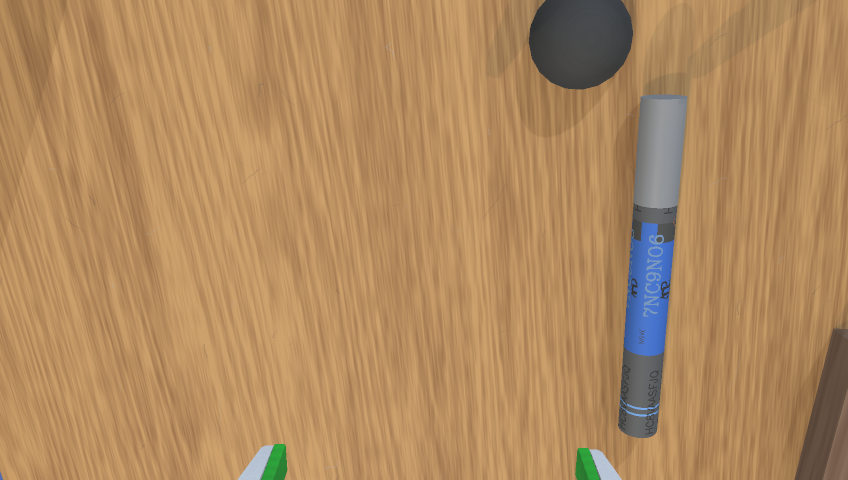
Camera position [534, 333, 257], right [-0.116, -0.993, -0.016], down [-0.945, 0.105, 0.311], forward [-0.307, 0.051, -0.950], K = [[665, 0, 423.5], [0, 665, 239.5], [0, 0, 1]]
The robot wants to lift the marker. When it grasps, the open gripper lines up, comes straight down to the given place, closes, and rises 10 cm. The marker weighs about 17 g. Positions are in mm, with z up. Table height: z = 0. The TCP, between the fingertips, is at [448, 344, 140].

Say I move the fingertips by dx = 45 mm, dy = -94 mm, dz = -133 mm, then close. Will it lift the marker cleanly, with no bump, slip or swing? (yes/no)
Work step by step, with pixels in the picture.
Open fingertips: [589, 109] and [752, 110]
Their height above the table: 6 mm
Way in: clear.
The fingers overlap it by 10 mm from their tips.
Width at the pads: 15 mm
Once gripped, the pads press on it head-on.
Weight: about 17 g
Center of mass: [649, 274], 65 mm horizontally from the middle of where it's gripped
The pads can hold that.
Answer: yes
